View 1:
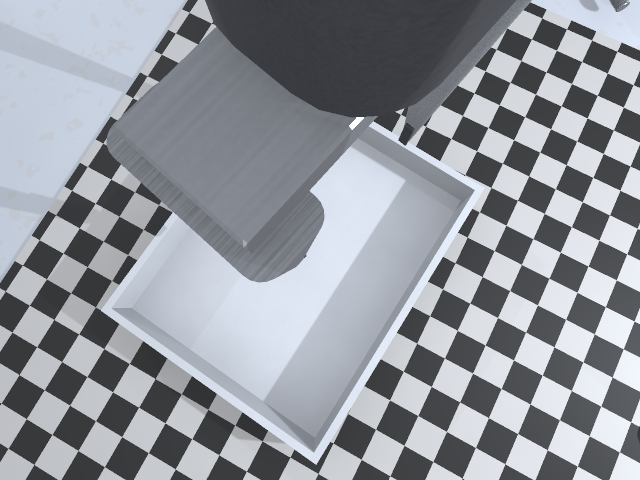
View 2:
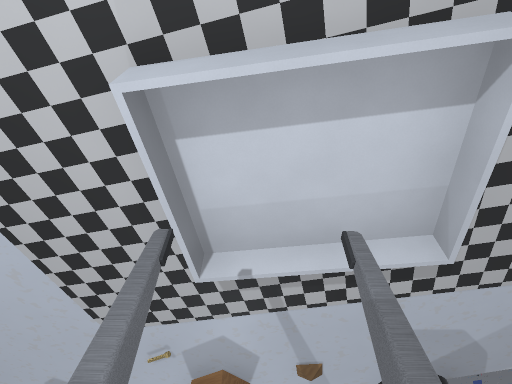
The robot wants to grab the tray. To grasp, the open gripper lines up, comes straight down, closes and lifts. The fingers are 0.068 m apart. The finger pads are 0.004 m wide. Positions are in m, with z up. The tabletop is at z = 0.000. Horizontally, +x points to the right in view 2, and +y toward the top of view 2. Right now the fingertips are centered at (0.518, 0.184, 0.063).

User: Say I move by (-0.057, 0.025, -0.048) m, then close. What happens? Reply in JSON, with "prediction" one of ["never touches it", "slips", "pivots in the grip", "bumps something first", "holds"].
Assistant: {"prediction": "holds"}

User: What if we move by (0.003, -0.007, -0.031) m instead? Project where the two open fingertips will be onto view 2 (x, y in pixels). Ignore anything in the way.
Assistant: (197, 197) and (332, 198)

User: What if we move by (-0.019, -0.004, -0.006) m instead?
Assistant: (135, 226) and (292, 228)

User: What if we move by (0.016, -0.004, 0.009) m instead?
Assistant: (211, 255) and (385, 258)

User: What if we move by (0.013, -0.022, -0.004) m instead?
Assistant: (212, 259) and (360, 261)

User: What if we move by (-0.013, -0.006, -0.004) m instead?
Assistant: (148, 236) and (307, 238)

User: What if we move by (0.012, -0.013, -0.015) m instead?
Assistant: (210, 228) and (355, 230)

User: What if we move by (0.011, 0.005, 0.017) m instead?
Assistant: (190, 258) and (385, 261)

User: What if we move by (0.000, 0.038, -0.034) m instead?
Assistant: (177, 110) and (340, 112)
